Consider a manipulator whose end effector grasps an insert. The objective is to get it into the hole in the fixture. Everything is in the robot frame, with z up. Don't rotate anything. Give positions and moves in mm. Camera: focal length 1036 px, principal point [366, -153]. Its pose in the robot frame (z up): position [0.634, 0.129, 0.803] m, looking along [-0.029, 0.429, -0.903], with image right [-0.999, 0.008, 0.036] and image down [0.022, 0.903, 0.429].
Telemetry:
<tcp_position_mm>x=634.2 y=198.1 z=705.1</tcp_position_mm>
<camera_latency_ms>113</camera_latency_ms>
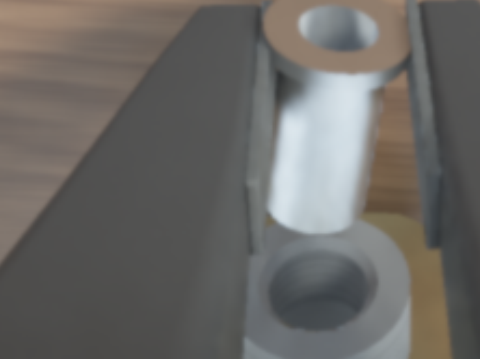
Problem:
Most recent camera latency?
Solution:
113 ms
